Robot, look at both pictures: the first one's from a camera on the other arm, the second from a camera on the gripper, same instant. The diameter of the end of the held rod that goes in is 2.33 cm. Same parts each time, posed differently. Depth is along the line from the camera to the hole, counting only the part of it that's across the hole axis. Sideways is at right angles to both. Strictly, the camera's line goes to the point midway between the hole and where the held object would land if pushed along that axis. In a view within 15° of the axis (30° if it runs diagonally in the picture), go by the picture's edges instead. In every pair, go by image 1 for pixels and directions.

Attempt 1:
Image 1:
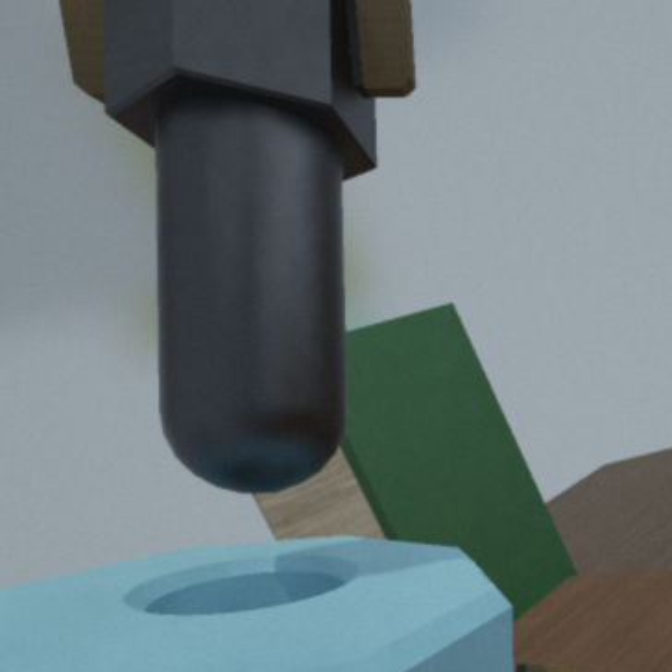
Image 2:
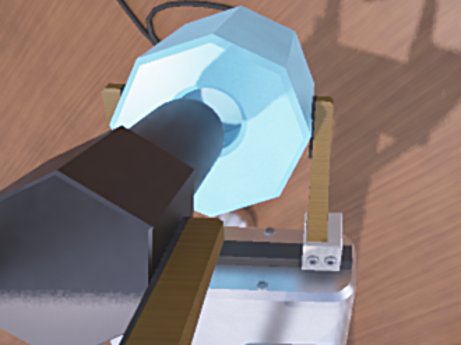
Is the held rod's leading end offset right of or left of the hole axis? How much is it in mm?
1.5 mm right

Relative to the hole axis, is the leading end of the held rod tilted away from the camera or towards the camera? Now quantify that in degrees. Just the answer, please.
5.8° towards
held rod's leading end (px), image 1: (260, 493)
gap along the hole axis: 11.3 mm

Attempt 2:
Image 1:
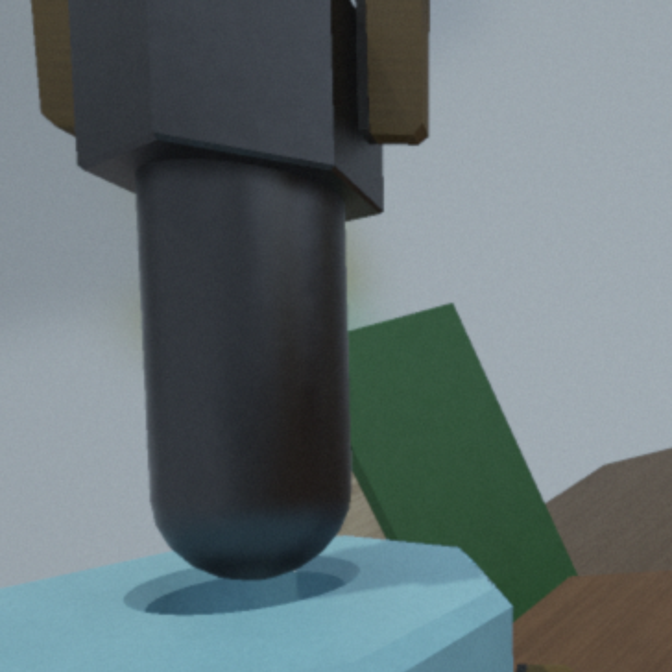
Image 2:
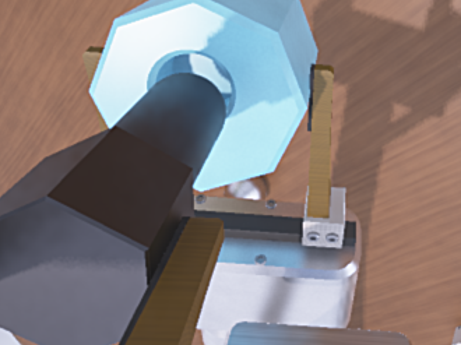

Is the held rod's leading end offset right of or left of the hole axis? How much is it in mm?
1.1 mm right

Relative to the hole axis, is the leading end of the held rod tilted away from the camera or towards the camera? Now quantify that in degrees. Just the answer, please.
0.0°
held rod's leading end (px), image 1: (260, 575)
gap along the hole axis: 0.9 mm

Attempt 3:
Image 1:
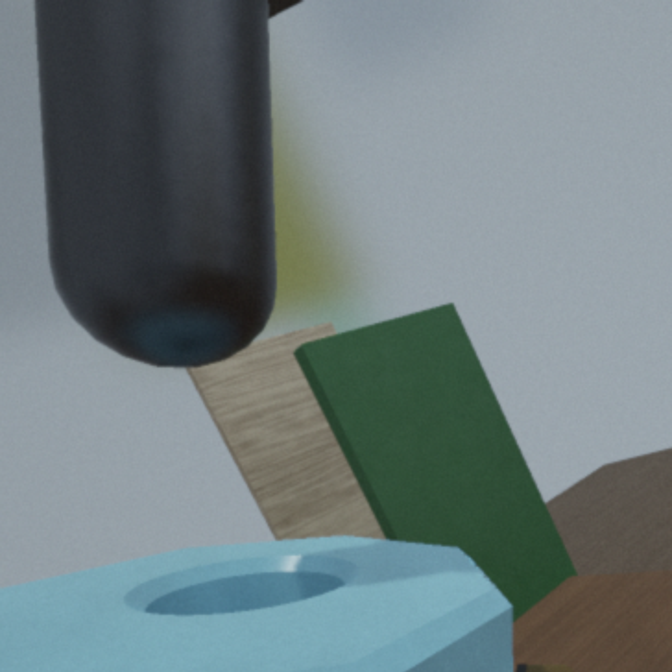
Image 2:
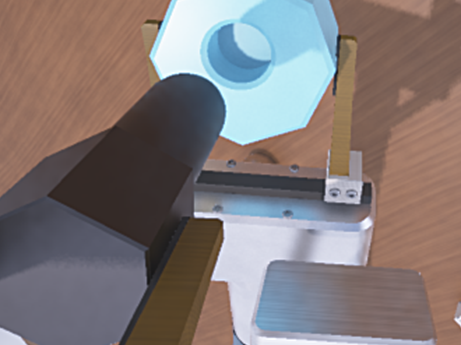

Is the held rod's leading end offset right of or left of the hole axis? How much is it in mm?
7.4 mm left

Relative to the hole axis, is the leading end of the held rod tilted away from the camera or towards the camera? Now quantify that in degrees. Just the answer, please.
0.0°
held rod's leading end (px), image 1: (176, 367)
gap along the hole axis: 28.5 mm
